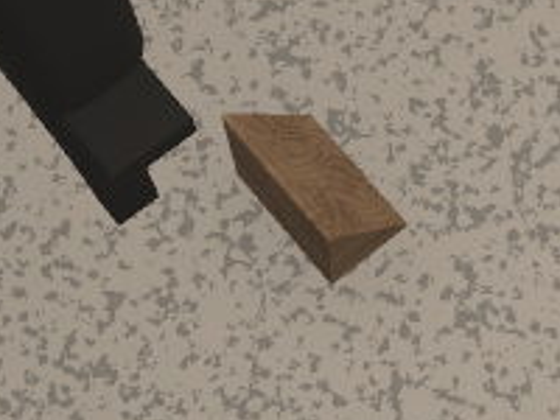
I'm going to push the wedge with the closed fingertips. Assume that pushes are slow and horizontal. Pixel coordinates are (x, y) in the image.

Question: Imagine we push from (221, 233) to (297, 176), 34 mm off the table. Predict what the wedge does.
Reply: It slides along with almost no turn.
